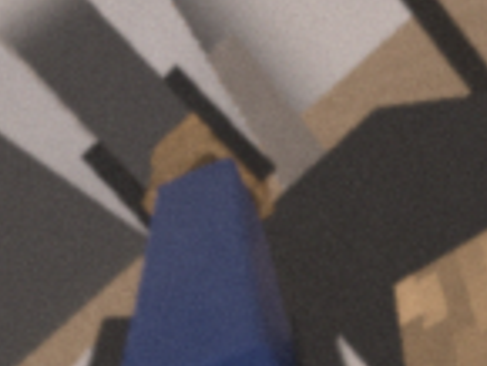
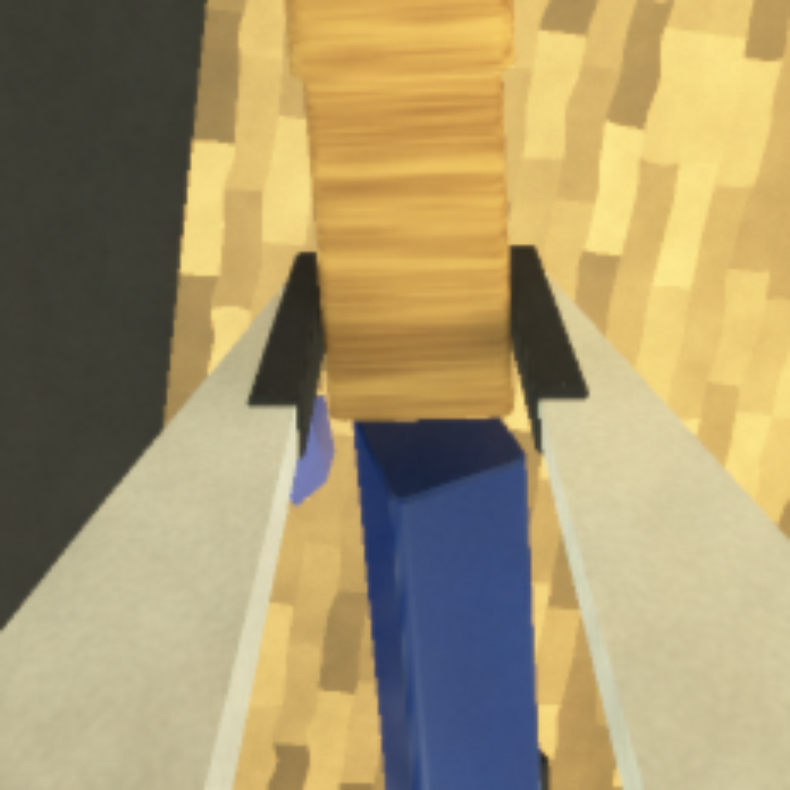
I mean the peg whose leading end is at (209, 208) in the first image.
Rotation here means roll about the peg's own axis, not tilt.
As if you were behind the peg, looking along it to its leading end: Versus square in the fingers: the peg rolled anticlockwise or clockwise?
anticlockwise
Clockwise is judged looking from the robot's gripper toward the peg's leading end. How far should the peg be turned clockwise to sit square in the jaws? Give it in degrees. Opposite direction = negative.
21
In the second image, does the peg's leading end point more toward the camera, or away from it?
toward
